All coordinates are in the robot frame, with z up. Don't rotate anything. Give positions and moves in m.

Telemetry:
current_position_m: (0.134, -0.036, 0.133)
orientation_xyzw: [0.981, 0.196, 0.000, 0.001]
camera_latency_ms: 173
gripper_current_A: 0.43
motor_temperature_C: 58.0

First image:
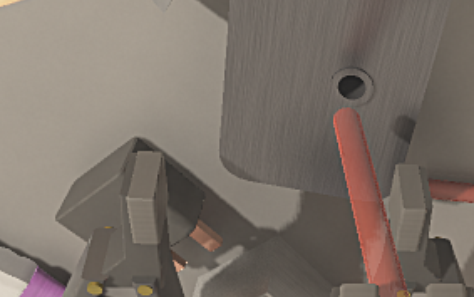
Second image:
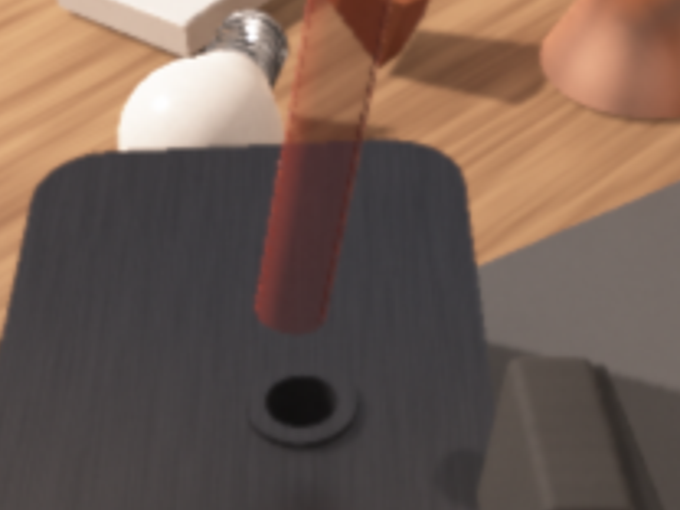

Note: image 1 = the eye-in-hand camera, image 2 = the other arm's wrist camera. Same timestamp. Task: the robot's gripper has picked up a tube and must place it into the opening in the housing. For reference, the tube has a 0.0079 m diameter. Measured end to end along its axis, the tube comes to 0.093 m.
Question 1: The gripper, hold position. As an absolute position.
(0.134, -0.036, 0.133)

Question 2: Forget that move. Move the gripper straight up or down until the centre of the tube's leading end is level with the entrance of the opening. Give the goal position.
(0.134, -0.036, 0.118)
